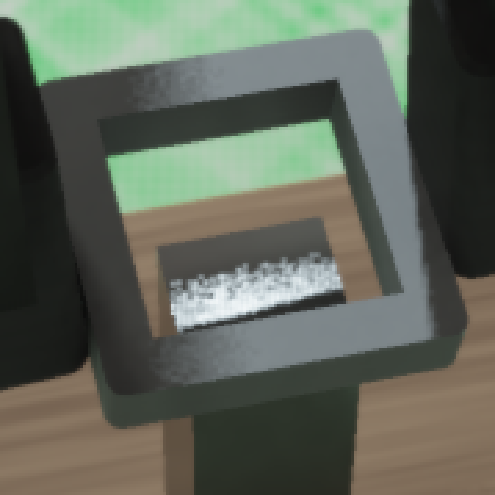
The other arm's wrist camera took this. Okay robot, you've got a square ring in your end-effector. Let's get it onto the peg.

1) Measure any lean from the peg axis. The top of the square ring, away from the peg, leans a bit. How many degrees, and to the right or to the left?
5° to the right
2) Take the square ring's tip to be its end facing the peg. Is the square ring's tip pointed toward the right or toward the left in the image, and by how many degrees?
Toward the left, 5°
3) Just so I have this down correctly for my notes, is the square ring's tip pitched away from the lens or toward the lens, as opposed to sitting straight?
Away
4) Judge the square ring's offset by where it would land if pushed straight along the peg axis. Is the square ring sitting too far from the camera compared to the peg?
No
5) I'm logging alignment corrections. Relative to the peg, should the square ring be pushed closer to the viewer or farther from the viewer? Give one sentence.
It should be pushed farther from the viewer.
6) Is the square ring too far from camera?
No
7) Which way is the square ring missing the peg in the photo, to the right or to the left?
It's missing it to the left.
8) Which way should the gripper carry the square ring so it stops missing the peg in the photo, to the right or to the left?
It should carry it to the right.
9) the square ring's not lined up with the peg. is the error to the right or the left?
to the left
